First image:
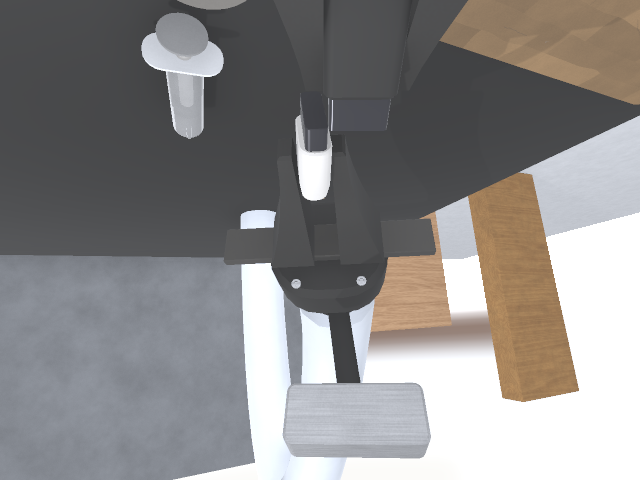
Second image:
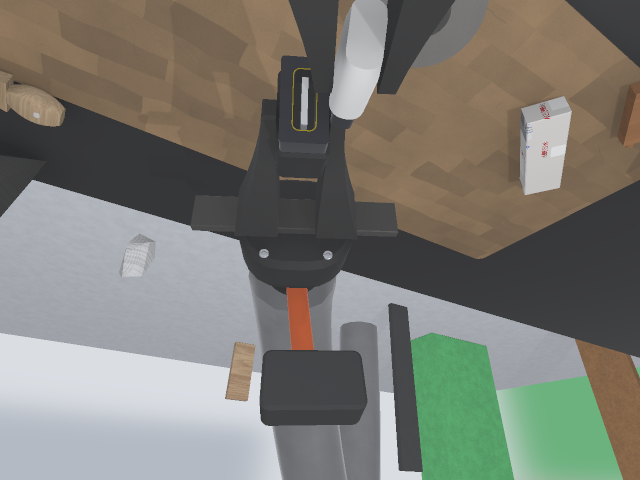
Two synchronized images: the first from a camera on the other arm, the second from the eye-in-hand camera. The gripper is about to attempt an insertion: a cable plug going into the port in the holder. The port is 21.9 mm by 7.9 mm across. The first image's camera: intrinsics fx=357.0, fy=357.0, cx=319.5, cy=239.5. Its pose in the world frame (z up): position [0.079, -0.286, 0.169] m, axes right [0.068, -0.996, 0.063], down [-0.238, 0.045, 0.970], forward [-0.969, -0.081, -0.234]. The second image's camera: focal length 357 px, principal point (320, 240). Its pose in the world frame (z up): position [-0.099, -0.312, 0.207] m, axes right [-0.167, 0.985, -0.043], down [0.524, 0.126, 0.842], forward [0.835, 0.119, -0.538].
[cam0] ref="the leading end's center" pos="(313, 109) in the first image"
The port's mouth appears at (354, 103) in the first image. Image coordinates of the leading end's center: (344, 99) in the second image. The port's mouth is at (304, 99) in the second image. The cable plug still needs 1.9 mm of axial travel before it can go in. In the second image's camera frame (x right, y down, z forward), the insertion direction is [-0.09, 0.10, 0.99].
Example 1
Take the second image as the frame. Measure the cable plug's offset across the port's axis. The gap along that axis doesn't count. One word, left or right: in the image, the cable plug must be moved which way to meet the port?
left
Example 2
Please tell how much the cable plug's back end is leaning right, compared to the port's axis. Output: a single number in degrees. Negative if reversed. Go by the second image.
1
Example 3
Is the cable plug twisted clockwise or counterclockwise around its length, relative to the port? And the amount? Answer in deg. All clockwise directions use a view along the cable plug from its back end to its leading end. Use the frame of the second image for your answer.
7 degrees clockwise
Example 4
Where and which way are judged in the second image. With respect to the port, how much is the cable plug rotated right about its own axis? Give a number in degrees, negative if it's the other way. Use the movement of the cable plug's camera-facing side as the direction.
-7
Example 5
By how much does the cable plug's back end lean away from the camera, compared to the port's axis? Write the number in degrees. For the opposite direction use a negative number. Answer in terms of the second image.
3
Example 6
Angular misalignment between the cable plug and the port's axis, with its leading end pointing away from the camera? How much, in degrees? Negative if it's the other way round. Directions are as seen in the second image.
-3
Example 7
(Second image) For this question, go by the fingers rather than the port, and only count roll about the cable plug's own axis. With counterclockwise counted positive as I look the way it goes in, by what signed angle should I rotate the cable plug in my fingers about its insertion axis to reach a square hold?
7°
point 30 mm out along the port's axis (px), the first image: (349, 176)
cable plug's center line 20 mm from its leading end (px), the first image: (313, 157)
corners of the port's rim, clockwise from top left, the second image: (294, 68), (316, 70), (315, 130), (292, 129)
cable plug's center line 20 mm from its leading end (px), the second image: (356, 62)
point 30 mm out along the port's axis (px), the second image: (310, 43)
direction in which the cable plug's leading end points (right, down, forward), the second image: [-0.12, 0.15, 0.98]
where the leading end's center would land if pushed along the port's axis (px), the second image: (343, 102)
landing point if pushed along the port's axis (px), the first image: (313, 103)
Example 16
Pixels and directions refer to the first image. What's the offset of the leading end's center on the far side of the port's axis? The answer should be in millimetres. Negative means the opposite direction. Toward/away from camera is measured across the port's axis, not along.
-1
